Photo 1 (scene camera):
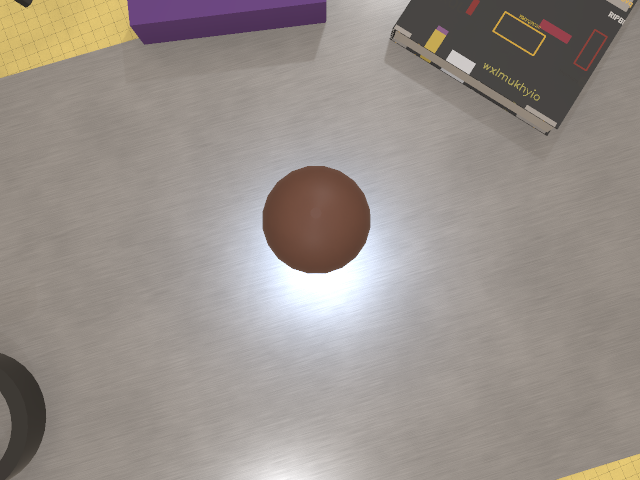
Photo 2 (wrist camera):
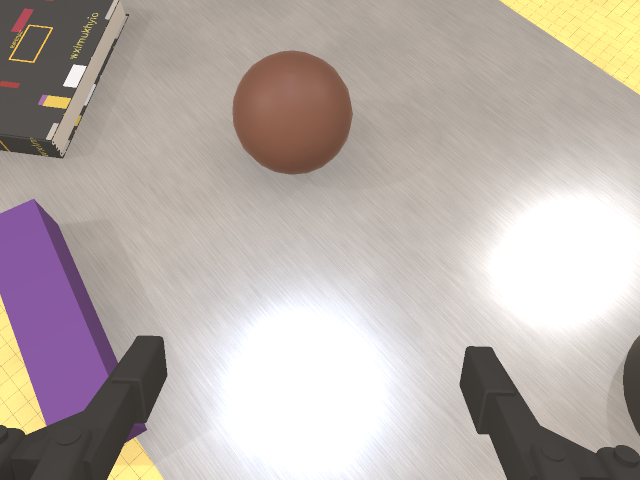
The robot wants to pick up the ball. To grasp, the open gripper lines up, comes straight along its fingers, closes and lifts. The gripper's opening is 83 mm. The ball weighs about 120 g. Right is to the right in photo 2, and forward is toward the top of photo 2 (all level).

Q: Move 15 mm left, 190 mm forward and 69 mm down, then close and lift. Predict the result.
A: It slips out of the fingers as they lift.
